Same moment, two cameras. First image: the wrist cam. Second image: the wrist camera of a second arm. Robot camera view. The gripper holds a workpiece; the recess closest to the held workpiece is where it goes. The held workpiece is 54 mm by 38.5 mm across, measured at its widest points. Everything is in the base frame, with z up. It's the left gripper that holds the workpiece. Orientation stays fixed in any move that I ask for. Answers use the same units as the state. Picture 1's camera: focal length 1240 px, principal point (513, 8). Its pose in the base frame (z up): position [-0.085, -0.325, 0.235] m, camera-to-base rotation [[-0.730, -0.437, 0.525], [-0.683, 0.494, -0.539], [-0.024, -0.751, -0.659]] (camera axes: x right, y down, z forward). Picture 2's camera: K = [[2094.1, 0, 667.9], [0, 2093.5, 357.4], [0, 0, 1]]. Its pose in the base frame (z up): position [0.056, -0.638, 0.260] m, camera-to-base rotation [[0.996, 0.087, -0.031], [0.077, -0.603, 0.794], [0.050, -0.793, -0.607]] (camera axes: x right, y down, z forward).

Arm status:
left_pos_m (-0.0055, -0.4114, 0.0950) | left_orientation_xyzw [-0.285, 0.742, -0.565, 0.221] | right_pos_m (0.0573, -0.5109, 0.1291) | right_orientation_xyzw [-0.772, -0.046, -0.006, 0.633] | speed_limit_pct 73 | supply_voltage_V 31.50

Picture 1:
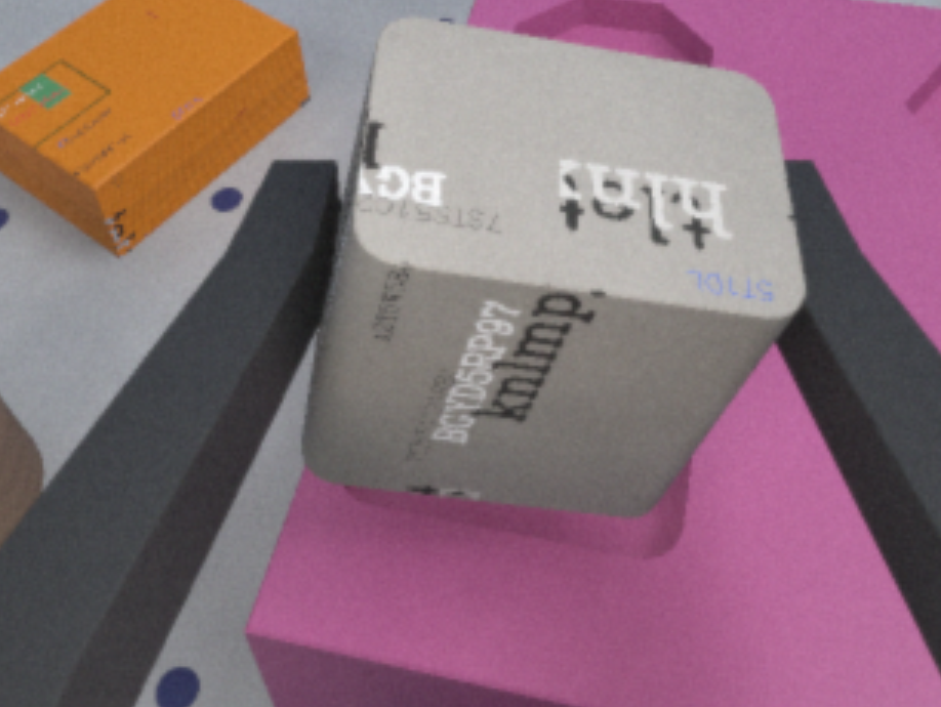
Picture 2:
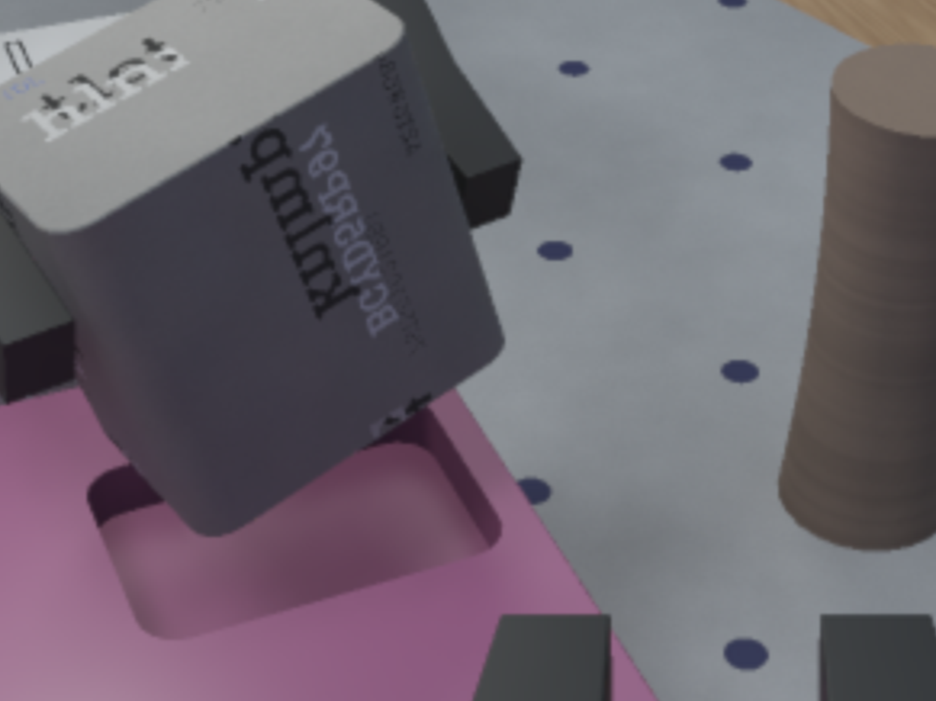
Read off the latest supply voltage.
31.50 V
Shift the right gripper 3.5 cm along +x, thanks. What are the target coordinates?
(0.0923, -0.5109, 0.1291)
